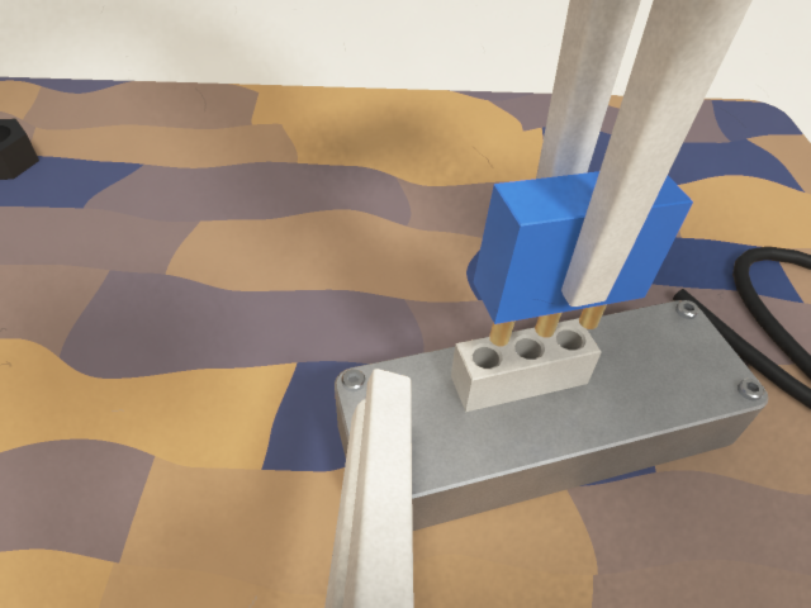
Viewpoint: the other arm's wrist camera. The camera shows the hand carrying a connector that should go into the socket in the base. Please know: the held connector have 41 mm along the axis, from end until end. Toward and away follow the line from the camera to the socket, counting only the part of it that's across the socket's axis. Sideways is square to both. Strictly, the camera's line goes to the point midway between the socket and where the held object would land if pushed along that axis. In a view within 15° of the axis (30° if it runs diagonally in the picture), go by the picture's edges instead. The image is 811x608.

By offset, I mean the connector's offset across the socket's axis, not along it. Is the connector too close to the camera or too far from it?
Too close
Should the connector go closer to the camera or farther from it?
Farther
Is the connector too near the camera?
Yes
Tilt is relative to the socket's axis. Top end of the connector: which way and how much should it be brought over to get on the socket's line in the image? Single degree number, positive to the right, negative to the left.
-1.6°
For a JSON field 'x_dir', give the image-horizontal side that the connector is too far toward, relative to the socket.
right
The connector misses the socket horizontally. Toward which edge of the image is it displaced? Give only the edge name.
right
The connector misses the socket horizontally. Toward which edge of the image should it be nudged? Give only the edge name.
left
